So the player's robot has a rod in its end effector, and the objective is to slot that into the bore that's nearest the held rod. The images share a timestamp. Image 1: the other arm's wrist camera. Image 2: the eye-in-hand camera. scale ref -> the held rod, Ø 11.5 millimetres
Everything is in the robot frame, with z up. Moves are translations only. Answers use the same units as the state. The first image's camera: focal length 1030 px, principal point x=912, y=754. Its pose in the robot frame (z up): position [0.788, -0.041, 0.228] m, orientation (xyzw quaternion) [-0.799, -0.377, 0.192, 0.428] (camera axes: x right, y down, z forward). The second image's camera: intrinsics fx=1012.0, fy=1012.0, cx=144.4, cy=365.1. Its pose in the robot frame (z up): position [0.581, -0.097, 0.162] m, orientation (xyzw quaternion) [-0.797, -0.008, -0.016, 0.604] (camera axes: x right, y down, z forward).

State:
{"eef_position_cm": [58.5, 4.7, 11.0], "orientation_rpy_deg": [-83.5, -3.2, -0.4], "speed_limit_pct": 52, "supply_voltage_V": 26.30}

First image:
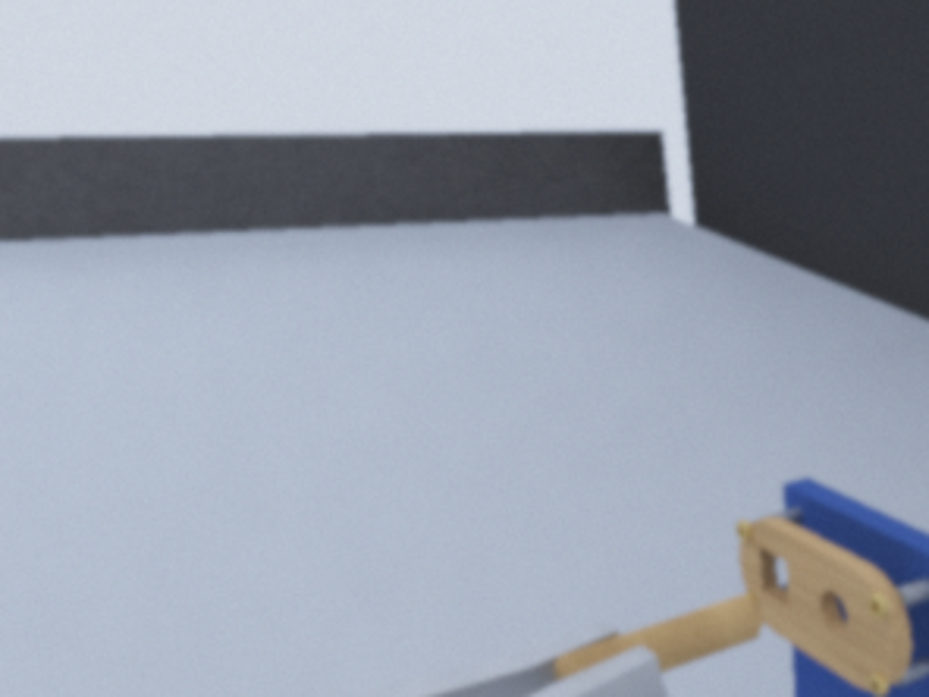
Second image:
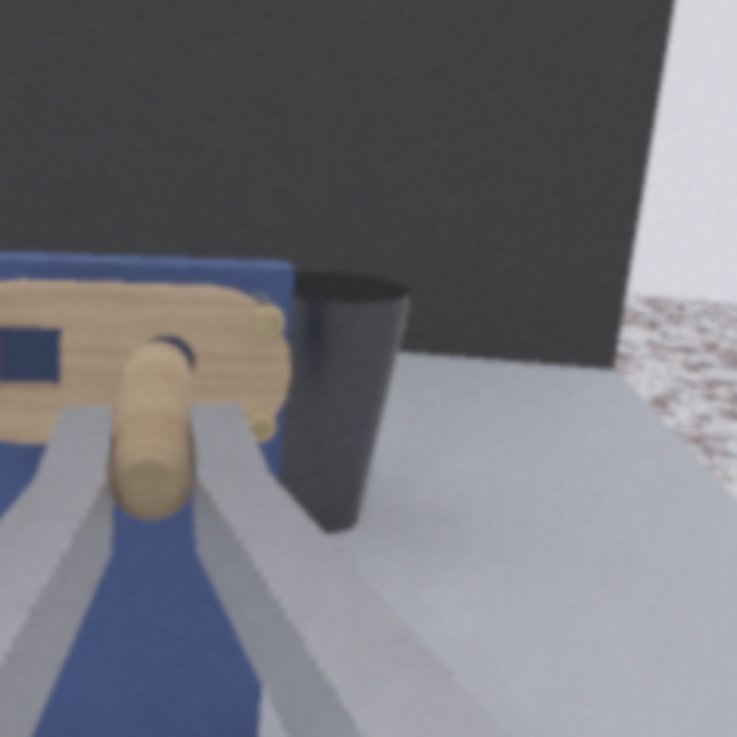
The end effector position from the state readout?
[58.5, 4.7, 11.0]

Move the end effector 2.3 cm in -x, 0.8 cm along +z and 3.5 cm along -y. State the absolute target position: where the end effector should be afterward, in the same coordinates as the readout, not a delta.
[56.2, 1.2, 11.8]
